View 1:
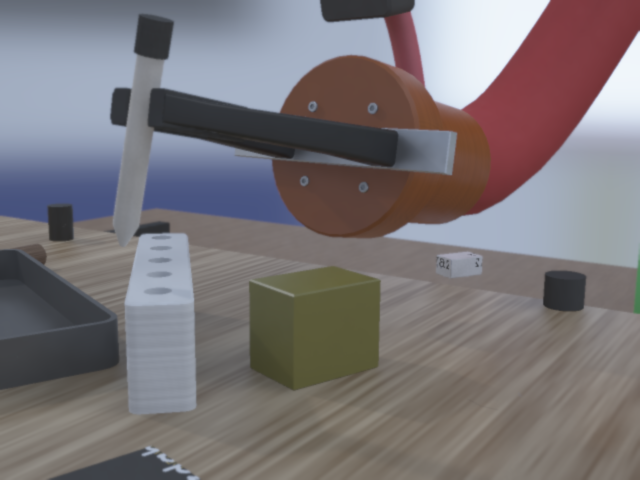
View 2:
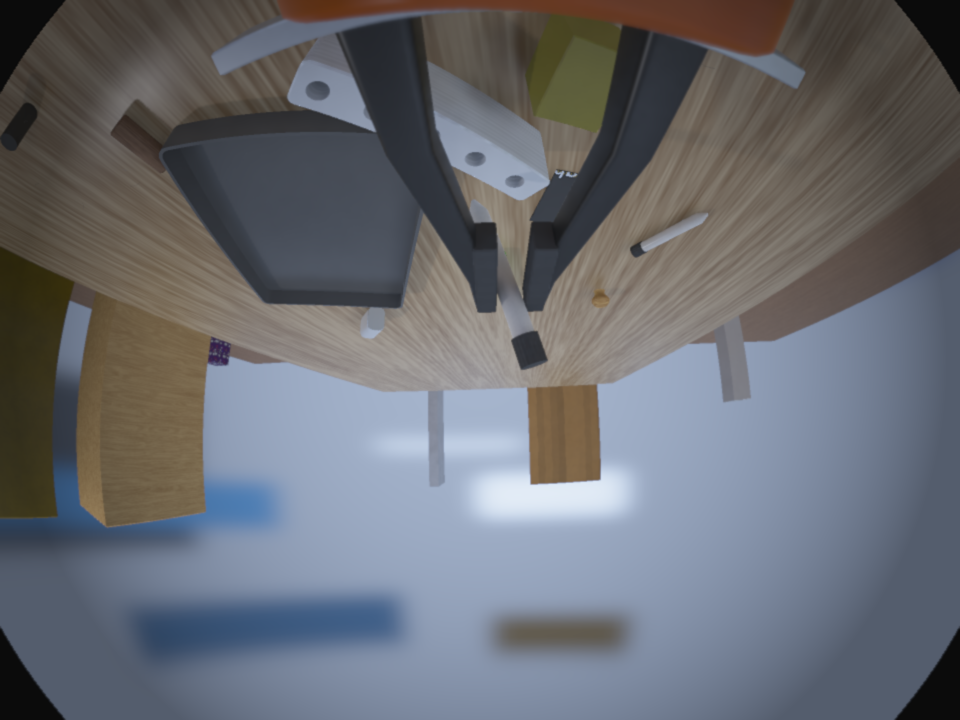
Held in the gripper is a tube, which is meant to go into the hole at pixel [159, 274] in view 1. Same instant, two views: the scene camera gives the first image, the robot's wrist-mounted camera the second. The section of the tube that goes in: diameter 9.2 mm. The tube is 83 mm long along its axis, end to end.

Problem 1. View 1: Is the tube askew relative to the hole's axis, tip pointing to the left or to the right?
left
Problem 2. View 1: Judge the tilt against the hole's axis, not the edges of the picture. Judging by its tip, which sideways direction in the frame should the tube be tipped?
Right
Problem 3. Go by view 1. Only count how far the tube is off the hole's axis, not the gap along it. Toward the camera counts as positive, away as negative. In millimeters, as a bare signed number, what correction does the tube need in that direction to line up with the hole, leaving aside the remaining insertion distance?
-8.3
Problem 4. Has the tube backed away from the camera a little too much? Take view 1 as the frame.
No
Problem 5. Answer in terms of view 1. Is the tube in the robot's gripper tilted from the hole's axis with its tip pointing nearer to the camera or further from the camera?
further
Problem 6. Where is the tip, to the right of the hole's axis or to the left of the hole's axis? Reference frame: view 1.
left
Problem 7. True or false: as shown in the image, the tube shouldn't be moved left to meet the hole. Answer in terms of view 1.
True
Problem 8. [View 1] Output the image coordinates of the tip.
(122, 245)
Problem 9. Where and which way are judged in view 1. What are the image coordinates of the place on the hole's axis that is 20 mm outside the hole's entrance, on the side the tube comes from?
(157, 223)
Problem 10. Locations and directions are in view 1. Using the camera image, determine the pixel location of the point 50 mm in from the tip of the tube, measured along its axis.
(142, 113)
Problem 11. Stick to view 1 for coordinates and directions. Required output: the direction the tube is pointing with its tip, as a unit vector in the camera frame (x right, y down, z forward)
[-0.22, 0.91, 0.35]
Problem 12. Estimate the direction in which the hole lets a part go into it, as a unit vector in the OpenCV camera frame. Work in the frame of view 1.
[-0.01, 0.98, 0.19]
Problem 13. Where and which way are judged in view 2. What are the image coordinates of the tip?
(473, 200)
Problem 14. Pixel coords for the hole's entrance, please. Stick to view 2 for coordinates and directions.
(475, 159)
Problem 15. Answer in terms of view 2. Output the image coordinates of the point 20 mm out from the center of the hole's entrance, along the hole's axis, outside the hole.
(476, 191)
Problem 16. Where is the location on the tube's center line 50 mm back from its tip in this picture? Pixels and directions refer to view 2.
(508, 291)
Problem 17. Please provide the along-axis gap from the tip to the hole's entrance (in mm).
13.4 mm
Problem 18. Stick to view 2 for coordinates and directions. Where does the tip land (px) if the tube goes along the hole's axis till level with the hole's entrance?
(473, 180)
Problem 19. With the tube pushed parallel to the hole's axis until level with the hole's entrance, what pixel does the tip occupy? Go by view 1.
(124, 281)
